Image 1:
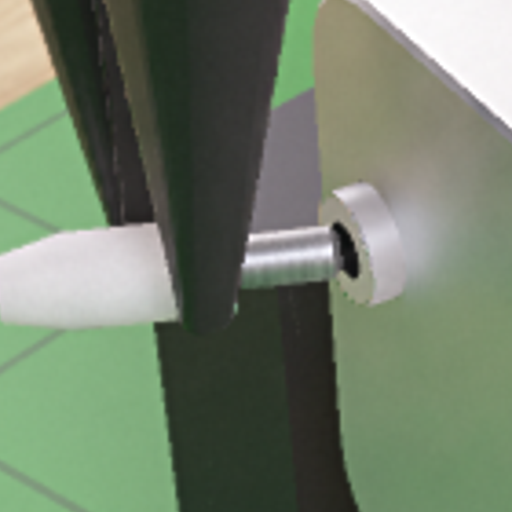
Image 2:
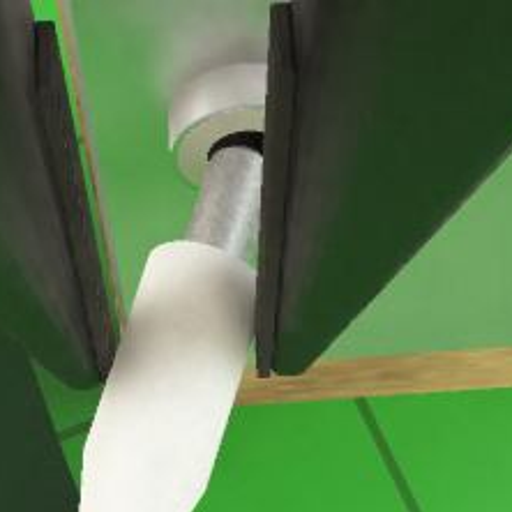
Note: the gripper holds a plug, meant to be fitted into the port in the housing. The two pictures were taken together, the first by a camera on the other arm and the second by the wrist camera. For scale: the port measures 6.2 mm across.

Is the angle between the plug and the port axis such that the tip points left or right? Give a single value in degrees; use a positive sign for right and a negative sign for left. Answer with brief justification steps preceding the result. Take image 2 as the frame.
Tip at (245,161)
30 mm back along its center line: (137,493)
If it were straight, that would be at (269,508)
The difference has a component of 130.4 px left
At about 12.81 px/mm, that's 130.4 / 12.81 = 10.2 mm
Its rear end leans asin(10.2 / 30) = 20° that way, so its tip points right
So: 20
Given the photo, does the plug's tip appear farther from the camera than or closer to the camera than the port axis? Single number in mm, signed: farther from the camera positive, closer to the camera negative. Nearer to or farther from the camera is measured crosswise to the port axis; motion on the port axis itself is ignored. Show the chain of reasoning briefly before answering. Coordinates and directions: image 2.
Image 2: tip at (245,161), port at (244,154)
Image 1: tip at (338,251), port at (346,250)
Let g be the gap along the axis, d the offset away from image 2's camera, and s the offset to the right in image 2
s ≈ 0.0 mm
In image 2 it looks 0.6 mm out along the axis: 0.82 g + 0.57 d = 0.6
In image 1 it looks -0.1 mm across the axis (down is positive): 0.83 d + 0.55 s = -0.1
Solving: g = 0.8 mm, d = -0.1 mm
So: -0.1
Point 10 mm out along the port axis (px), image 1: (258,280)
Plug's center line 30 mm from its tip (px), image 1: (46,284)
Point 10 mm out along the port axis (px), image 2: (252,264)
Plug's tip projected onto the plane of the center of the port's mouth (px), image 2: (244,153)
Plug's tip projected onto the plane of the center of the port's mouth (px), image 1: (345,249)
